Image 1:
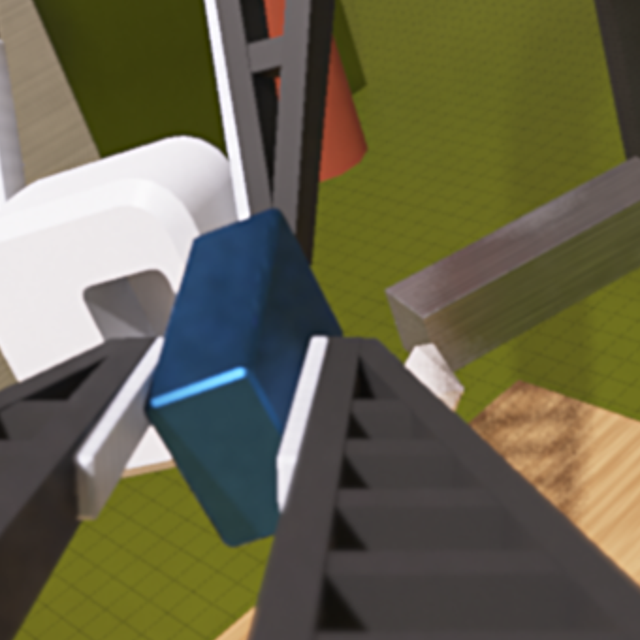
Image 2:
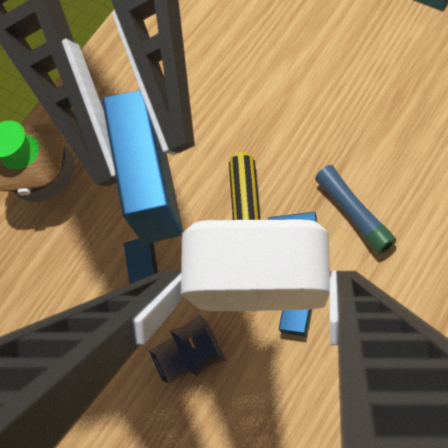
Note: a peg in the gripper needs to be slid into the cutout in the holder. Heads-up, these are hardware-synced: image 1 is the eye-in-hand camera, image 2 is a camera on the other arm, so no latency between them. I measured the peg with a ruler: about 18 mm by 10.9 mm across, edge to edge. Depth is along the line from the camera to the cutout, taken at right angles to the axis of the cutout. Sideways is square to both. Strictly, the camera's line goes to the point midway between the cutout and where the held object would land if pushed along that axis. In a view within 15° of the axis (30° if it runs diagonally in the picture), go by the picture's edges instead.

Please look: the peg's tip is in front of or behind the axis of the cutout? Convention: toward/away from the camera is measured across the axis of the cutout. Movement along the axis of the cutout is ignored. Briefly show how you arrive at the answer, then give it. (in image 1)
Image 1: leading end at [269, 287], cutout at [154, 348]
Image 2: leading end at [155, 226], cutout at [236, 240]
Let g be the gap along the axis, d the offset away from image 1's camera, and s the offset to the right in image 1
s ≈ 5.3 mm
In image 1 it looks -13.4 mm out along the axis: 0.63 g + 0.78 d - 0.02 s = -13.4
In image 2 it looks 3.0 mm out along the axis: 0.97 g - 0.1 d - 0.23 s = 3.0
Solving: g = 2.4 mm, d = -19.0 mm
Answer: In front
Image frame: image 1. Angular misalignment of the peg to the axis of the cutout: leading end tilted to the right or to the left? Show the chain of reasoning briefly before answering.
Leading end at [269, 287]
30 mm back along its center line: [241, 444]
If it were straight, that would be at [154, 426]
The difference has a component of 76.9 px to the right
At about 10.78 px/mm, that's 76.9 / 10.78 = 7.1 mm
Its tail end leans asin(7.1 / 30) = 14° that way, so its leading end points to the left
Answer: Left
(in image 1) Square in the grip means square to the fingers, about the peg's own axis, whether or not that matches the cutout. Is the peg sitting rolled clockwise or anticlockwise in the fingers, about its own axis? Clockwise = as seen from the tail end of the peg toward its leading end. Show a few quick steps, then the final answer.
Across its leading end, its midline runs from [228, 302] to [310, 272]
Square in the fingers, that would run from [224, 287] to [314, 287]
So it's rolled about 22° anticlockwise
Answer: Anticlockwise
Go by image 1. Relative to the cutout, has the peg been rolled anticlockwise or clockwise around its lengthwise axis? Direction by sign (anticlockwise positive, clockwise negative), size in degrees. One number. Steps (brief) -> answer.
Across its leading end, its midline runs from [228, 302] to [310, 272]
Matched to the cutout, that would run from [228, 302] to [310, 272]
So it's rolled about 0°
Answer: 0
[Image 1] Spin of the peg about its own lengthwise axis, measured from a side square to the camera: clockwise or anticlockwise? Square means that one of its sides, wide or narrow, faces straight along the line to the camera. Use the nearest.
Anticlockwise
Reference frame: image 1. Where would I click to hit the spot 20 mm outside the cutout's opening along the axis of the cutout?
[74, 435]
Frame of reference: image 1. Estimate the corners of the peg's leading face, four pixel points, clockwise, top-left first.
[194, 239], [277, 208], [341, 334], [261, 362]
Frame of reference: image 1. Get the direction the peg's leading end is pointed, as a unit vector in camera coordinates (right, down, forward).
[0.00, -0.53, 0.85]
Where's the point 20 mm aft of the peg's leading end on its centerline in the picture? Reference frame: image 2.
[141, 156]
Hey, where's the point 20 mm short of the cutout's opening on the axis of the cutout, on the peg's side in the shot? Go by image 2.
[237, 165]
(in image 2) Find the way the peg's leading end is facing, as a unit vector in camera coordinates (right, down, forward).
[0.27, 0.92, -0.30]
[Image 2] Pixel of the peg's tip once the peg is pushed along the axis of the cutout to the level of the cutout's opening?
[155, 236]
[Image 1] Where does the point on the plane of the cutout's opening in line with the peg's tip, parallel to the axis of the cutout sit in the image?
[276, 278]
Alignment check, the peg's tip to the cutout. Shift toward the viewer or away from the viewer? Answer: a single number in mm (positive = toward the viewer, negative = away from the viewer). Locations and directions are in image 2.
-1.3
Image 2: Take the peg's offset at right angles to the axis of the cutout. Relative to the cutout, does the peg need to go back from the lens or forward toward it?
Back from the lens, 1.3 mm.
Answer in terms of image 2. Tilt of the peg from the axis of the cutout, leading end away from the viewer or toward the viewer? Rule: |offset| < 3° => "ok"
Toward
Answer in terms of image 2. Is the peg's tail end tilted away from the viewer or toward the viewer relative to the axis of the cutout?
Away
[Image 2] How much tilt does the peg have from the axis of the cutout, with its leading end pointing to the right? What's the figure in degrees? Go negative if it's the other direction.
+12
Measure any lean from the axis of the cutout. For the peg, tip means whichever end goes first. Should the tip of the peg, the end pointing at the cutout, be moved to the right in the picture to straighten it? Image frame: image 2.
No
